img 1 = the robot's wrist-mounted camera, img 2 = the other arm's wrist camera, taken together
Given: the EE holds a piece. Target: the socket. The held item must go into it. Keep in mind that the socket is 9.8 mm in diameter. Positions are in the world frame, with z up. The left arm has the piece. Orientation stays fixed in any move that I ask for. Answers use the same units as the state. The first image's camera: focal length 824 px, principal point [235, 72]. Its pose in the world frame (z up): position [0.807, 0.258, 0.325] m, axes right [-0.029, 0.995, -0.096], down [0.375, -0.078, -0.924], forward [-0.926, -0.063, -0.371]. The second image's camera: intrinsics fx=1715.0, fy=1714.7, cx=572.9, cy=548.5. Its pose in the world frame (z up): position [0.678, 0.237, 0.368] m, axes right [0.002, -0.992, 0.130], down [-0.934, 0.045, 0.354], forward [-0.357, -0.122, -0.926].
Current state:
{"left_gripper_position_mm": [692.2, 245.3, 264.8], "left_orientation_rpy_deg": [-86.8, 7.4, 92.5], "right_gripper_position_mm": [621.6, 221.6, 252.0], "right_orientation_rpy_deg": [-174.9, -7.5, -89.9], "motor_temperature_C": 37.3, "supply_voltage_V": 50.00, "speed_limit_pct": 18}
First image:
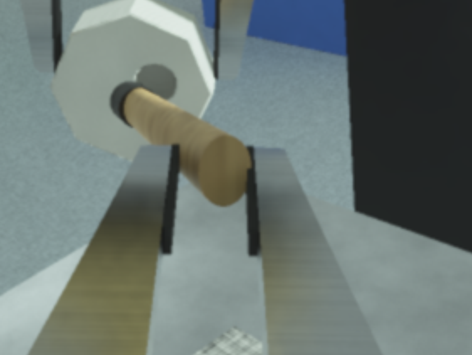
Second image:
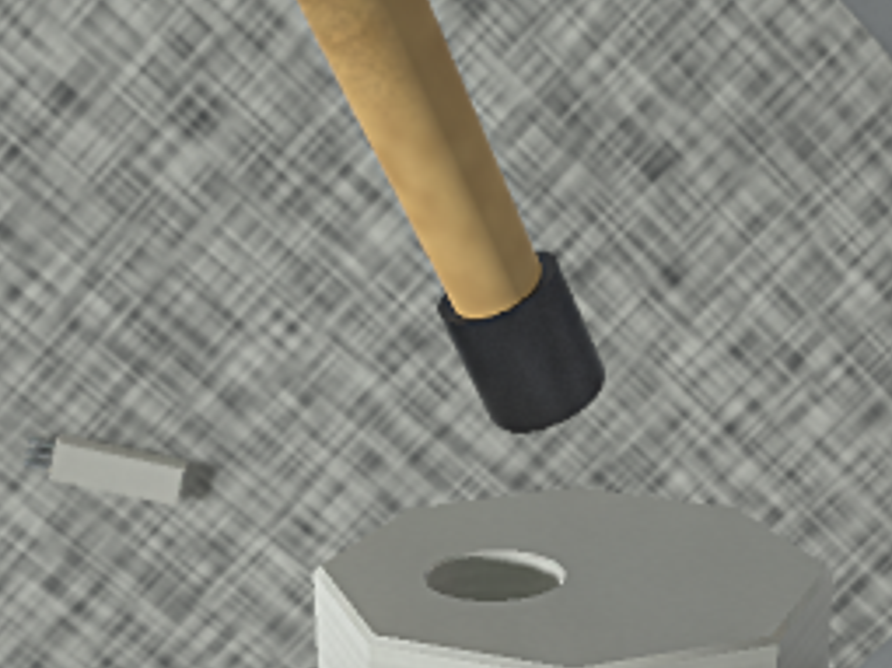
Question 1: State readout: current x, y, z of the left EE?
[692.2, 245.3, 264.8]
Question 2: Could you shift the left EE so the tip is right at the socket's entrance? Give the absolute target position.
[678.4, 249.1, 262.5]
